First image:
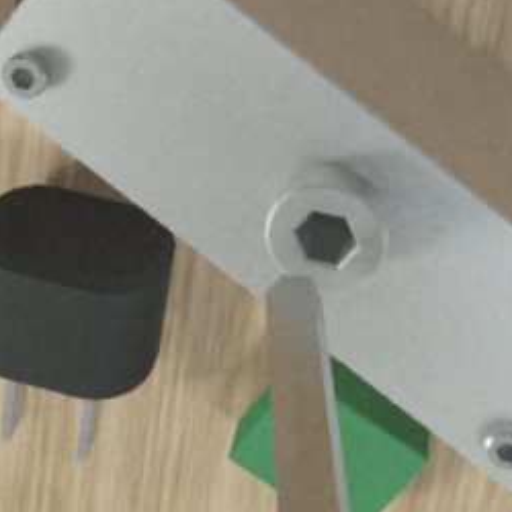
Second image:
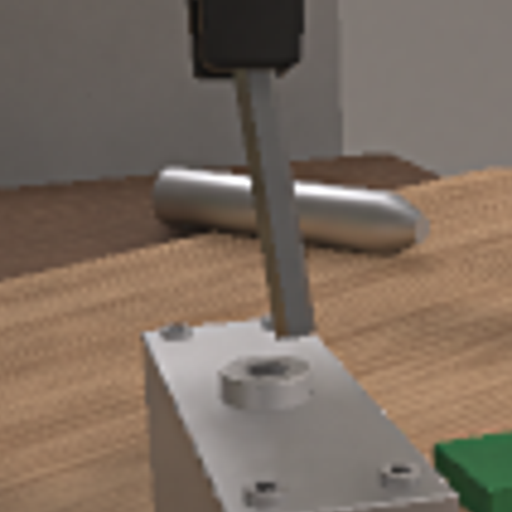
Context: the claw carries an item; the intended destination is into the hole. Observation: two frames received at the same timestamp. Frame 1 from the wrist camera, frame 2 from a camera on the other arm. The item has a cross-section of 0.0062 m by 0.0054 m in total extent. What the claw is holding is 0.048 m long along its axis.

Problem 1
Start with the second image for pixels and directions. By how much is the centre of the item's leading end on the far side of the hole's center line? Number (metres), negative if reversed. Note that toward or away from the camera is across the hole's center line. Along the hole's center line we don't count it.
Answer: 0.0011

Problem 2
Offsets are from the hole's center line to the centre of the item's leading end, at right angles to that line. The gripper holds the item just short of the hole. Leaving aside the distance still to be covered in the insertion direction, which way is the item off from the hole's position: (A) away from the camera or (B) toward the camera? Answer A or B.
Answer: A

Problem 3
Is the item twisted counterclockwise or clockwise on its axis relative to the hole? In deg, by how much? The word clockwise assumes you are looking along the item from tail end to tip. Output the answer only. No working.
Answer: clockwise, 1.2°

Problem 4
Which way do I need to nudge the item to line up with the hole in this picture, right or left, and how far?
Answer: Left, 4.7 mm

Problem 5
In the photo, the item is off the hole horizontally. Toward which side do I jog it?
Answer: The left side

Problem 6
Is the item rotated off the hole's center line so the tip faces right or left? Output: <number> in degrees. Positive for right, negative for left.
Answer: 6.7

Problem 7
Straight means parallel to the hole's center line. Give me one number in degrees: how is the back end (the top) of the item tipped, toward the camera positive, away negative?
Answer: -12.9°

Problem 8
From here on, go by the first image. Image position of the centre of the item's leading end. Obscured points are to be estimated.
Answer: (292, 293)

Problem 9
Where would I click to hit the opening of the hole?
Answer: (325, 240)

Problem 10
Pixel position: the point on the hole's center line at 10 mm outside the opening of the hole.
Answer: (312, 300)

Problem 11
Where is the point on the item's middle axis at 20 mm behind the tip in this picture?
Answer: (308, 457)

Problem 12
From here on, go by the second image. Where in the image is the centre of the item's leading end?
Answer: (296, 337)

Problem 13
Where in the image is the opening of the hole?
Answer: (265, 368)

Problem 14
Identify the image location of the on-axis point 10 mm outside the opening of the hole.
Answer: (262, 301)

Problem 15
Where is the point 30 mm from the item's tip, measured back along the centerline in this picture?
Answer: (263, 129)

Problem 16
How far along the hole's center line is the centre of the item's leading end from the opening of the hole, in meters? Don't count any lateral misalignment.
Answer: 0.0042 m

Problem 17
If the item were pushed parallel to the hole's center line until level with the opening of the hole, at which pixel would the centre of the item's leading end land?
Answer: (297, 364)

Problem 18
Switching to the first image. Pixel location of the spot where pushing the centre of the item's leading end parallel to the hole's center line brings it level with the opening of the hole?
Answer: (299, 268)

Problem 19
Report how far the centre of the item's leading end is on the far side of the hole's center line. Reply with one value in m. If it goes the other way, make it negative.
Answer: 0.0044

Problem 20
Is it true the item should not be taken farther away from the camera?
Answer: Yes
